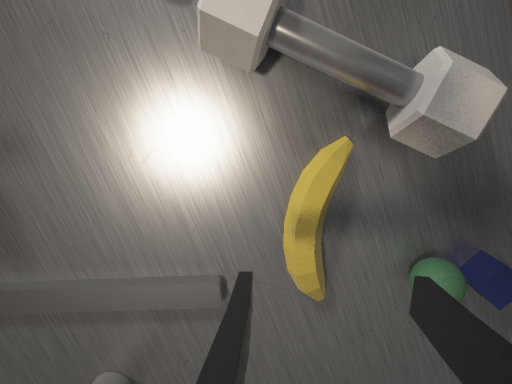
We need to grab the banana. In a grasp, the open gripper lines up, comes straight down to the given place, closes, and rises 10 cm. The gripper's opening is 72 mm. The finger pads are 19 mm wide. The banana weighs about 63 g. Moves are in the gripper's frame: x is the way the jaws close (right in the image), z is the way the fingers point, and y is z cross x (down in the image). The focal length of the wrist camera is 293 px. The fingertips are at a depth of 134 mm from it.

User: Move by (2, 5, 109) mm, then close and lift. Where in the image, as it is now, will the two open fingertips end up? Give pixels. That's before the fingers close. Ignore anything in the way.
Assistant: (261, 222) and (349, 224)

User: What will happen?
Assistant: It's held firmly, and lifts cleanly.

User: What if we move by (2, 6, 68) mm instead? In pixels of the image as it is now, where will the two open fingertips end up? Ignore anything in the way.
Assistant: (260, 243) and (366, 245)

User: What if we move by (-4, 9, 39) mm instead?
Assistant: (249, 267) and (371, 271)

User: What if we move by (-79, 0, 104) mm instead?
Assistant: (161, 216) and (249, 218)
